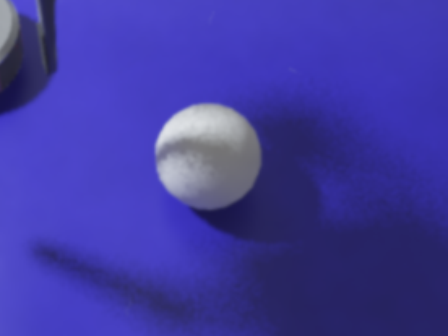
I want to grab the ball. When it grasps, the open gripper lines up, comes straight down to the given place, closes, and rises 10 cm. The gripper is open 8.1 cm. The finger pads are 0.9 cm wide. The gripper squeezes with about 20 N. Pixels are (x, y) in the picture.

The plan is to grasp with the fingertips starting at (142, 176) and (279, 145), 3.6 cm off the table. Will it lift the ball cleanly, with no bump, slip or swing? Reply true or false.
true
